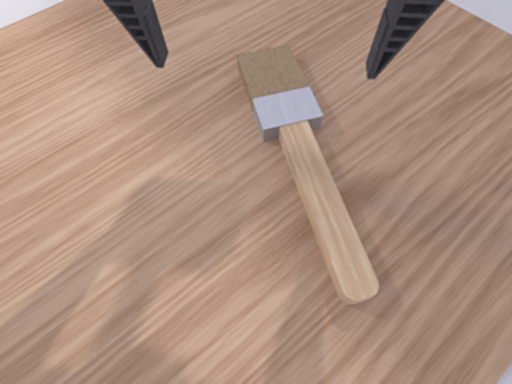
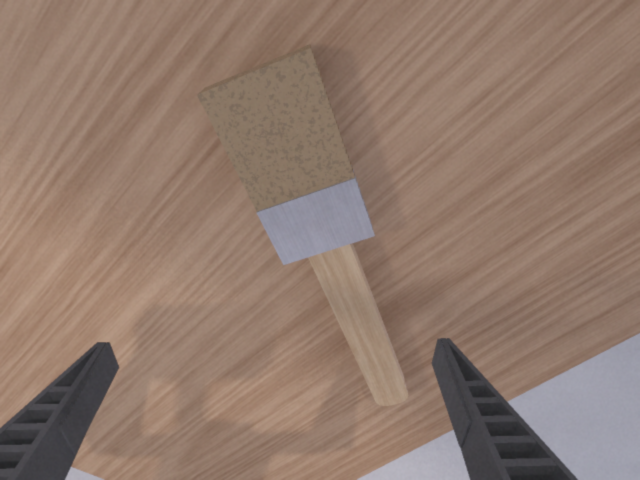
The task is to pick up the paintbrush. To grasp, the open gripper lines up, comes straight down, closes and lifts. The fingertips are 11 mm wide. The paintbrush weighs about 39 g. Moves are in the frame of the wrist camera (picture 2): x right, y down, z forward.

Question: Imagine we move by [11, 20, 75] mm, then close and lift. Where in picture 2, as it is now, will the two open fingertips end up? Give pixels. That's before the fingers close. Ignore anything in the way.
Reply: [217, 350] and [411, 348]

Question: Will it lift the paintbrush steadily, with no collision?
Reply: Yes

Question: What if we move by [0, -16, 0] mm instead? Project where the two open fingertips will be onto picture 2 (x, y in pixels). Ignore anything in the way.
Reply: [115, 301] and [434, 299]

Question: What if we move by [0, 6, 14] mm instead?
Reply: [136, 359] and [422, 356]
